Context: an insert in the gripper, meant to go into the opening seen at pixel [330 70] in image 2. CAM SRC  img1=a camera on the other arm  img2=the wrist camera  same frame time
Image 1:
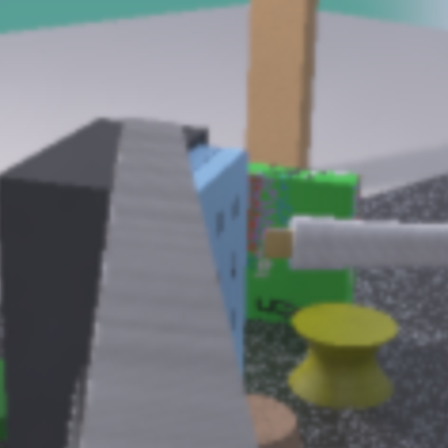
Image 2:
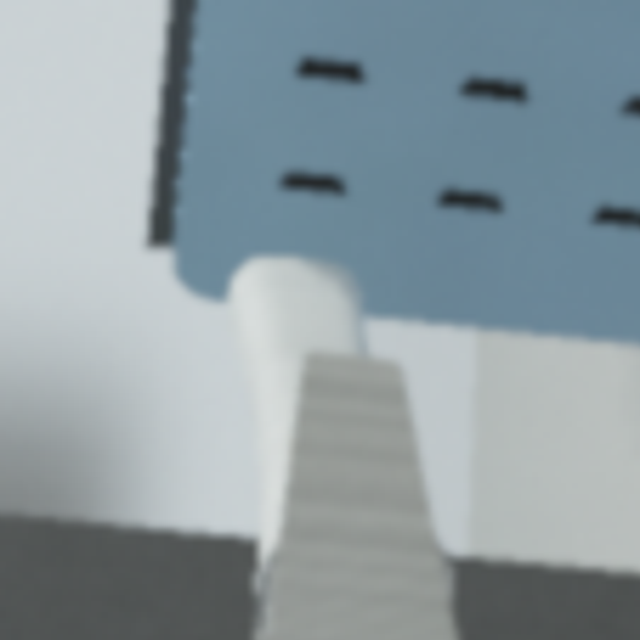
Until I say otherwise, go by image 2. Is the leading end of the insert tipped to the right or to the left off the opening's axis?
left

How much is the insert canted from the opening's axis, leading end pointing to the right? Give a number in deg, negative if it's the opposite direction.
-4

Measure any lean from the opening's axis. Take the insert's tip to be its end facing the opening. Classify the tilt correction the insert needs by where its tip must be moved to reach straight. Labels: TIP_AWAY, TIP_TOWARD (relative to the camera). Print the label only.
TIP_TOWARD

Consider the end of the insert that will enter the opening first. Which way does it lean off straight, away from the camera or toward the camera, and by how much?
Away from the camera, 21°

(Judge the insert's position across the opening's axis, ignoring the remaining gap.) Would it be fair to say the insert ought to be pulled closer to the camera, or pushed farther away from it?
pulled

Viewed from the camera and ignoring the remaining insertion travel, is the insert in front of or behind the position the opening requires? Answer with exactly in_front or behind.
behind

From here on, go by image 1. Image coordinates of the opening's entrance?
(220, 222)

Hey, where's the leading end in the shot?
(264, 242)

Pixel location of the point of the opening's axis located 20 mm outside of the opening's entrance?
(301, 232)

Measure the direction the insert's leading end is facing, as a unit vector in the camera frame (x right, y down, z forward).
[-1.00, -0.02, -0.02]

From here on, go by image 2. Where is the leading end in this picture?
(290, 288)

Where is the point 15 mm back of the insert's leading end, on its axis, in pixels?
(301, 335)

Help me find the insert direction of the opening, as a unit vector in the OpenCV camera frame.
[-0.02, -0.66, 0.75]

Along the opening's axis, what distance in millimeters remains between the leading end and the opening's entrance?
14.9 mm

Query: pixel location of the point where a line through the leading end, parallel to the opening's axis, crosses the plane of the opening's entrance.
(292, 198)

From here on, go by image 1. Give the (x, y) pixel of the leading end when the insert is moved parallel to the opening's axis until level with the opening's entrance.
(201, 234)

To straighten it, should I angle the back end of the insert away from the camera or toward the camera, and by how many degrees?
Toward the camera, 21 degrees

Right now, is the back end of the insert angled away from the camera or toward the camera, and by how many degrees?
Away from the camera, 21 degrees
